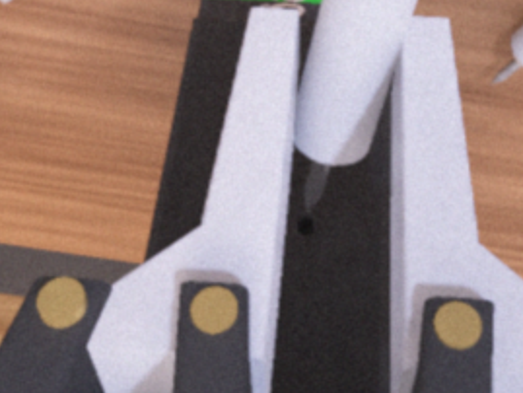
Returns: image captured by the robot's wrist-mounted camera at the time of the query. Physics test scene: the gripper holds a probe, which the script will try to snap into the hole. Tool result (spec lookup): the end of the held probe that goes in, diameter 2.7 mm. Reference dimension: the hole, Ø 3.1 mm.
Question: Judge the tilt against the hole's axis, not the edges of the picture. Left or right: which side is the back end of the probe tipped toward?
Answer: Right

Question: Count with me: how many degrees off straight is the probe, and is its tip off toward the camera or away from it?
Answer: 14.5 degrees, toward the camera.
